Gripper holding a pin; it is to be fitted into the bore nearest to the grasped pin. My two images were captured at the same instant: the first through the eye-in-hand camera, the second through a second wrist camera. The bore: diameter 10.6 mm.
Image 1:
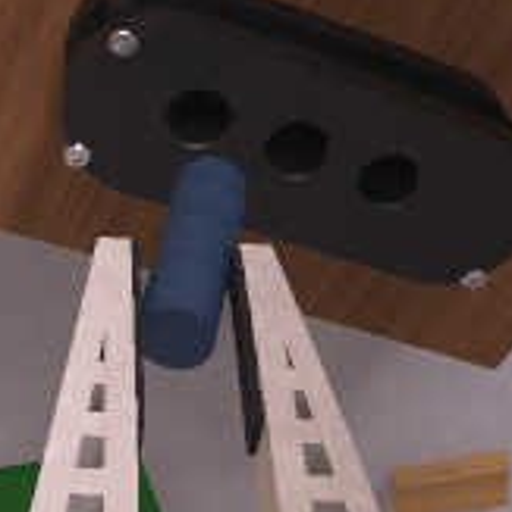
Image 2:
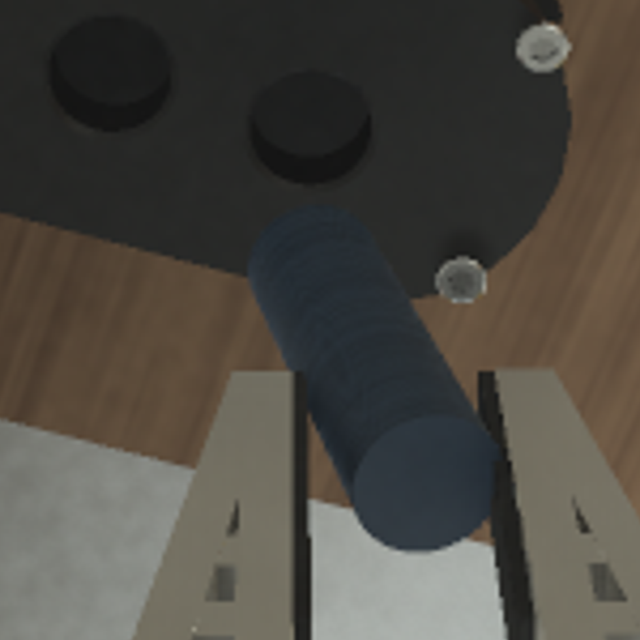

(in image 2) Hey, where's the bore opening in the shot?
(310, 131)

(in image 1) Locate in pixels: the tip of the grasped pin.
(212, 186)

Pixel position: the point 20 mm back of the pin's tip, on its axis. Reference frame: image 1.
(191, 269)

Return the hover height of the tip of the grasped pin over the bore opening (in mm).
22.0

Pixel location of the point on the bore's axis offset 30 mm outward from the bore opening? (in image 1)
(214, 232)

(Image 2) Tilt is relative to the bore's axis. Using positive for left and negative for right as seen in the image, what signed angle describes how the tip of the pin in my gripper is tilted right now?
12.4°

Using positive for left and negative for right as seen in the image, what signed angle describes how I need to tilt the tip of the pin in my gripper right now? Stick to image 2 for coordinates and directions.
-12.4°

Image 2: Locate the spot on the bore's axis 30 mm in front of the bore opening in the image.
(314, 281)

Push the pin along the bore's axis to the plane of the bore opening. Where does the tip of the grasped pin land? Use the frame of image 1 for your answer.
(201, 106)

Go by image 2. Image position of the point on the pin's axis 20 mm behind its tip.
(375, 385)

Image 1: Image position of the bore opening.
(199, 119)

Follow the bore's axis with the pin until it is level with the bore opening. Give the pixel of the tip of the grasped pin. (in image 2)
(309, 156)

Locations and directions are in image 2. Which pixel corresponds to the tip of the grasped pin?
(312, 264)

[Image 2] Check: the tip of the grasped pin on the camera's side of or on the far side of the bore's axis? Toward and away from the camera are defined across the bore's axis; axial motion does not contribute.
Far side

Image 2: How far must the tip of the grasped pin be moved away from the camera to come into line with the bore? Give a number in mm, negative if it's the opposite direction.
-2.4
